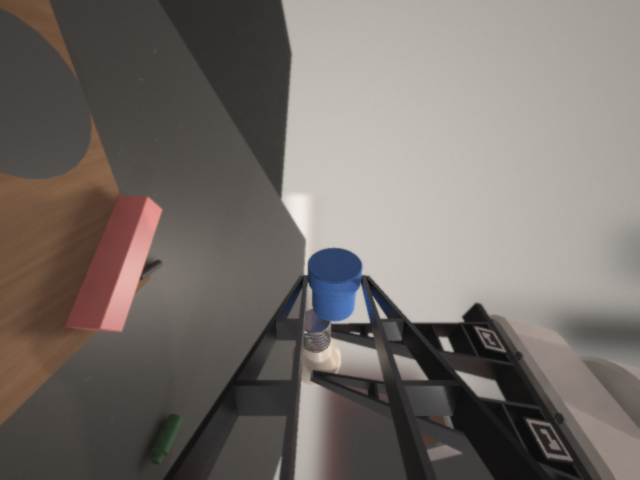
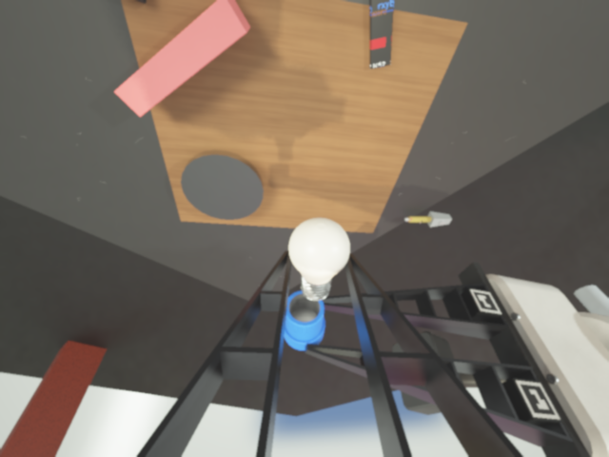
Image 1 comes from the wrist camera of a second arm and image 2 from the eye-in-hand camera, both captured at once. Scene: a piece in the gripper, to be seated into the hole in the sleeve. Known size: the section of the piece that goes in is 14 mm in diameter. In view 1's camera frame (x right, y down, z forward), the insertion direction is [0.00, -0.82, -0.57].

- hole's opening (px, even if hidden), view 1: (333, 305)
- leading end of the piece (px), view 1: (315, 319)
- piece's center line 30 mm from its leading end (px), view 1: (316, 359)
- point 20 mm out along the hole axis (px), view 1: (332, 333)
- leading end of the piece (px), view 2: (315, 288)
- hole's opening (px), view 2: (304, 307)
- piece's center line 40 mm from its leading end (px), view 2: (320, 229)
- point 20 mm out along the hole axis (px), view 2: (305, 282)
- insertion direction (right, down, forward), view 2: [-0.02, 0.72, 0.70]
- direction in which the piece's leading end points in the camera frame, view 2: [-0.02, 0.72, 0.69]
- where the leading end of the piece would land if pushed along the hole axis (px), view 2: (315, 293)
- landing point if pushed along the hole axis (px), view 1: (315, 314)
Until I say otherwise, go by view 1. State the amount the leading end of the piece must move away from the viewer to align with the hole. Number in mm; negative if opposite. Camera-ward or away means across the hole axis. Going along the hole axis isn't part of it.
5.2
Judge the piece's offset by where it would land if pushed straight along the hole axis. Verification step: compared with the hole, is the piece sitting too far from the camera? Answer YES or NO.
NO
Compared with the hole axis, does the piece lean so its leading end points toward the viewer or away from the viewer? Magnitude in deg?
0 degrees
